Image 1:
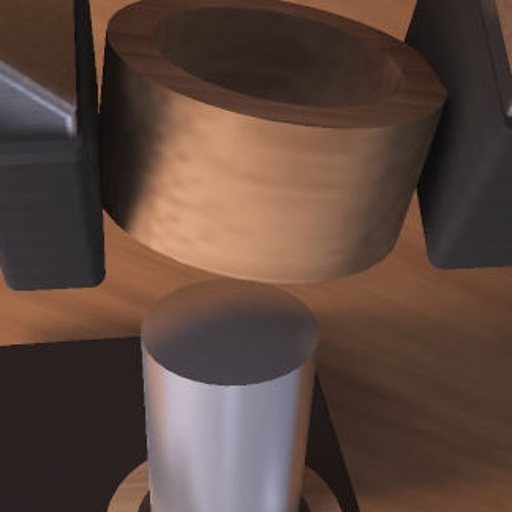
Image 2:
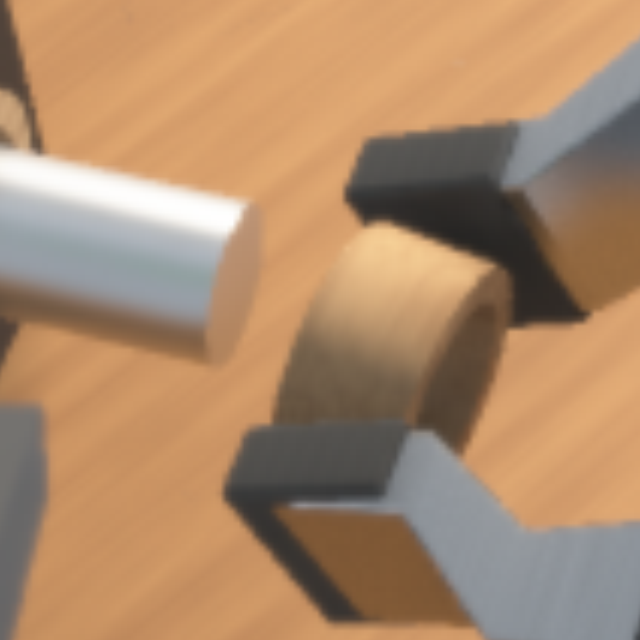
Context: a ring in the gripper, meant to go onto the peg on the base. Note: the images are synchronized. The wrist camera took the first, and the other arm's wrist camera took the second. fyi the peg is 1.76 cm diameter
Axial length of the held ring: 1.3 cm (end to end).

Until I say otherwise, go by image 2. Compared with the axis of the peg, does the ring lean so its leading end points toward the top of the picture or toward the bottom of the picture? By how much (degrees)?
8 degrees up
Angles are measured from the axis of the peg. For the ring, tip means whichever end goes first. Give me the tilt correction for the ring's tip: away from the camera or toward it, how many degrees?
Toward the camera, 5°
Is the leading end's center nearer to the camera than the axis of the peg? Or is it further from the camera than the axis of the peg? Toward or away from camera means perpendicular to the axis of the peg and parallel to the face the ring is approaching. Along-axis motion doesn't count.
further
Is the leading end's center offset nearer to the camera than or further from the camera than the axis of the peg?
further
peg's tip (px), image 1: (229, 328)
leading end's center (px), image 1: (247, 200)
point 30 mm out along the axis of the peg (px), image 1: (239, 2)
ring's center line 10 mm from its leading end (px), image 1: (269, 94)
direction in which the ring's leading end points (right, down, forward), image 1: [-0.14, 0.71, 0.69]
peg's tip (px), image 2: (235, 285)
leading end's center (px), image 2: (333, 353)
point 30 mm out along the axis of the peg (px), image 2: (517, 350)
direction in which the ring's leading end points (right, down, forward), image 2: [-0.89, -0.36, 0.26]
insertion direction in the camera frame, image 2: [-0.95, -0.23, 0.19]
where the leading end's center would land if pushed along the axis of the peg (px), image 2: (233, 329)
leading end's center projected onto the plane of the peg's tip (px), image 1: (243, 297)
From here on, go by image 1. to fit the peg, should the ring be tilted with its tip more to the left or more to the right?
right
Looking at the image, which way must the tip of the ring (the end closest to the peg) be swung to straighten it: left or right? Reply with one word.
right
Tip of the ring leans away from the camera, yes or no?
No
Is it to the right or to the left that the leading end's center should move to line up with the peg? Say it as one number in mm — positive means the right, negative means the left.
-1.2
